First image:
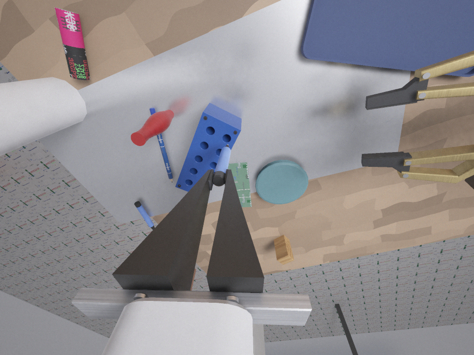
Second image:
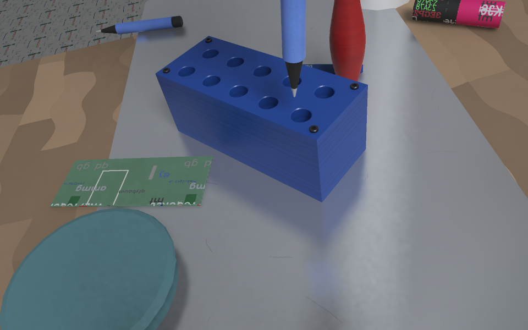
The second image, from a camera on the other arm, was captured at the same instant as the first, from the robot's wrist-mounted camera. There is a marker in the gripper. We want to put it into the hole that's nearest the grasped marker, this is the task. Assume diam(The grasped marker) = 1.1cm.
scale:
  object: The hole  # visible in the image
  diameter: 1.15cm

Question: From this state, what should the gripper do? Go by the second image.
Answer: Tilt the marker's rear end 5° to the left, pivoting on its leading end. Shift the marker 2.4 mm to the right and 2.3 mm further from the camera. Then push it straight in.
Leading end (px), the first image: (227, 144)
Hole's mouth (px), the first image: (226, 138)
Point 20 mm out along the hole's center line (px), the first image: (225, 144)
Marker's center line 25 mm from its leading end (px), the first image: (226, 151)
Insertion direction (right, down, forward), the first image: [0.04, -0.56, 0.83]
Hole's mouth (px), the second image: (301, 114)
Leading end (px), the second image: (294, 96)
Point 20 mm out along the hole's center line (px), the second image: (297, 85)
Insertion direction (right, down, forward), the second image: [0.14, 0.69, 0.71]
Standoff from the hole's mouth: 14.9 mm
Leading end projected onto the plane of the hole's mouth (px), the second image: (297, 118)
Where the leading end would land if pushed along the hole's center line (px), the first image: (228, 139)
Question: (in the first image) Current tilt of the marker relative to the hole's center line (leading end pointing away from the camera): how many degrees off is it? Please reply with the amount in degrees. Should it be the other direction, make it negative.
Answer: 5
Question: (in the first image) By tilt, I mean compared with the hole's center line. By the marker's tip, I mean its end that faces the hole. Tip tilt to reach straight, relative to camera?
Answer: 5° toward the camera.
